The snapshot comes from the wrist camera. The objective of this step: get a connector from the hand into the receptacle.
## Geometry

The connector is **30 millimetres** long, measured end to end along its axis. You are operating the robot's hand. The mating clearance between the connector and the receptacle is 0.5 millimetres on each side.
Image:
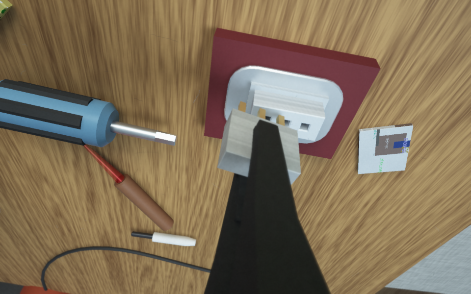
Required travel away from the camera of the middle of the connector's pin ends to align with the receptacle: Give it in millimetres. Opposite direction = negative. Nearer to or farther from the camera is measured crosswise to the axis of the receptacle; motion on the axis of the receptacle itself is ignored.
7.6
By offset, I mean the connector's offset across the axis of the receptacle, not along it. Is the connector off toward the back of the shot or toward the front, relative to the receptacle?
Toward the front
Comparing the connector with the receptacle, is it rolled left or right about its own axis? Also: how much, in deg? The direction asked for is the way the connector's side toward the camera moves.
Right, 11 deg
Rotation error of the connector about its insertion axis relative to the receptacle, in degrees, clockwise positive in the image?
+11
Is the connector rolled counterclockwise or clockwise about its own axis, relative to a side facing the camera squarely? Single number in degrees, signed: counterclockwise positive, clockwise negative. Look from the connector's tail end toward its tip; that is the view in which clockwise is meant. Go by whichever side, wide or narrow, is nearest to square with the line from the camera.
-21
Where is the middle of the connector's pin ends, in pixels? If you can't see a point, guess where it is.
(261, 111)
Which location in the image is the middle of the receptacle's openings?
(285, 123)
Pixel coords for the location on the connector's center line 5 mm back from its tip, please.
(261, 119)
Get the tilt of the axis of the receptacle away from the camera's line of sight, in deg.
39 deg
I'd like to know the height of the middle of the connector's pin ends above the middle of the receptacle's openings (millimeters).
1.7 mm
